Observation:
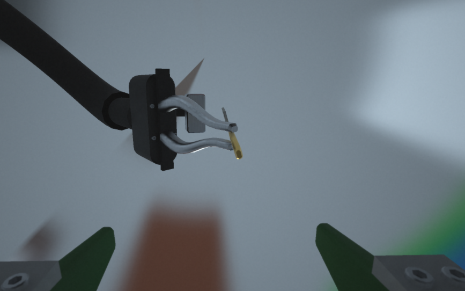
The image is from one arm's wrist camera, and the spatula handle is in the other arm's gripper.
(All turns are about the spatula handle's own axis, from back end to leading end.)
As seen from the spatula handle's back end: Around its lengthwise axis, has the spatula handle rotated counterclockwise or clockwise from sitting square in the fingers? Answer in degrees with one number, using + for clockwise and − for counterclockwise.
16
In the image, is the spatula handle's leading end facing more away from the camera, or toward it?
Toward
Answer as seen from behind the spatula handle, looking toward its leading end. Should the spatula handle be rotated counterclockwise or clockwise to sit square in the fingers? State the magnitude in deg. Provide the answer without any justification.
Counterclockwise, 16°
